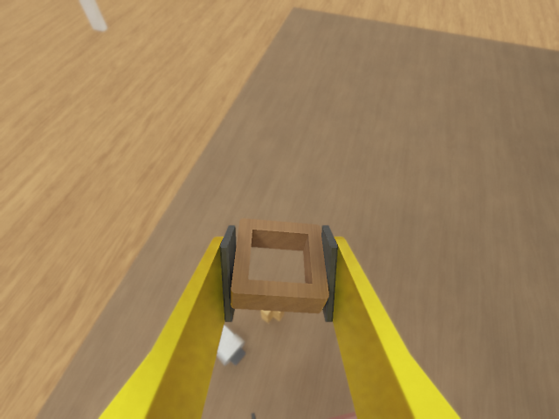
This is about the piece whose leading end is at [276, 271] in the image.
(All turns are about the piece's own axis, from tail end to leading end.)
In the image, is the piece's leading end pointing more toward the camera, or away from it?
Away
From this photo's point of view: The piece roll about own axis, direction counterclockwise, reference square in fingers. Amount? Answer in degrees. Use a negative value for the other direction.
0
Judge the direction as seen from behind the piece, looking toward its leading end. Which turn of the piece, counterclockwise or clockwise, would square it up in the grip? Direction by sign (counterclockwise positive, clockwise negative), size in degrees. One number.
0
